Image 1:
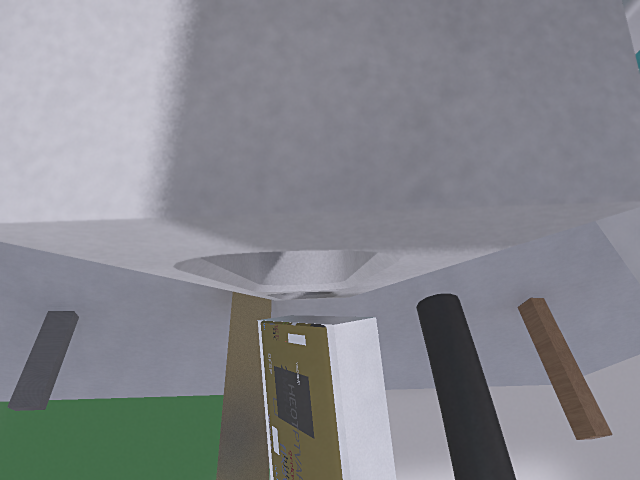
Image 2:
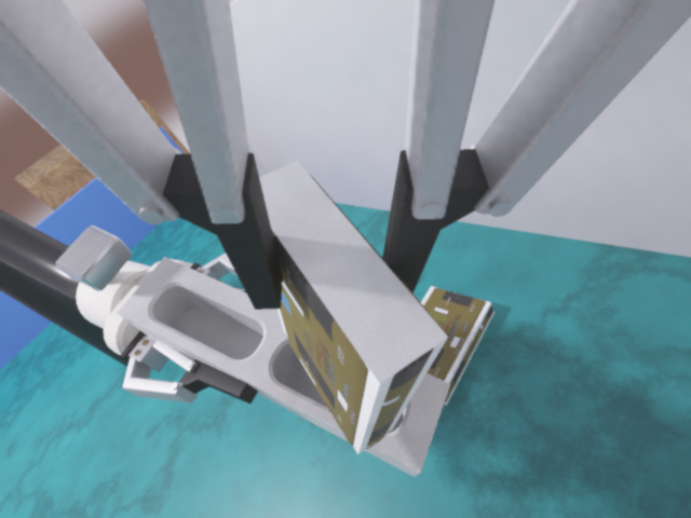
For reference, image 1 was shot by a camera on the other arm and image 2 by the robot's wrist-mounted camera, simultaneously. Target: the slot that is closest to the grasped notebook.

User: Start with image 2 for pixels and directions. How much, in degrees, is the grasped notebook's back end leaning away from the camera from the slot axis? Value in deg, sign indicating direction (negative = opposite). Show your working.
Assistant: Tip at (335, 378)
50 mm back along its center line: (334, 342)
If it were straight, that would be at (324, 346)
The difference has a component of 0.6 px further from the camera
At about 2.26 px/mm, that's 0.6 / 2.26 = 0.3 mm
Its back end leans asin(0.3 / 50) = 0° that way
Final answer: 0
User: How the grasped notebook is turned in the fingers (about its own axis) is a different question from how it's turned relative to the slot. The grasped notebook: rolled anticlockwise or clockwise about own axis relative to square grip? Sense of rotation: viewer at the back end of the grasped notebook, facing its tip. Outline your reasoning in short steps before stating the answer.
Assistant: Across its tip, its midline runs from (318, 388) to (351, 367)
Square in the fingers, that would run from (315, 378) to (354, 377)
So it's rolled about 31° anticlockwise
Final answer: Anticlockwise
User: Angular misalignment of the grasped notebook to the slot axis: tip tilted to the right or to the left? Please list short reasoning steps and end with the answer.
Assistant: Tip at (335, 378)
50 mm back along its center line: (334, 342)
If it were straight, that would be at (324, 346)
The difference has a component of 10.6 px to the right
At about 2.39 px/mm, that's 10.6 / 2.39 = 4.4 mm
Its back end leans asin(4.4 / 50) = 5° that way, so its tip points to the left
Final answer: Left
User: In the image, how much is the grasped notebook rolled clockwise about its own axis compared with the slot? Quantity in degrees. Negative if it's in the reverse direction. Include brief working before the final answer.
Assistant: Across its tip, its midline runs from (318, 388) to (351, 367)
Matched to the slot, that would run from (326, 395) to (343, 361)
So it's rolled about 31° clockwise
Final answer: +31
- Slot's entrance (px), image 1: (306, 296)
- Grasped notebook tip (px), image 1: (307, 318)
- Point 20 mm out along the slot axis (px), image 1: (307, 339)
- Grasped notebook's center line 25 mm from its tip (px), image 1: (312, 373)
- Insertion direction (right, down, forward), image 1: [-0.04, -0.98, 0.19]
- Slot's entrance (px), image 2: (336, 383)
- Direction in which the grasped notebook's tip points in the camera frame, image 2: [-0.01, 0.57, 0.82]
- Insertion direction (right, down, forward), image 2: [0.07, 0.54, 0.84]
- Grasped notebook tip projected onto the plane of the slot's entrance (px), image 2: (336, 383)
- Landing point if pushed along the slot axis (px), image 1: (306, 296)
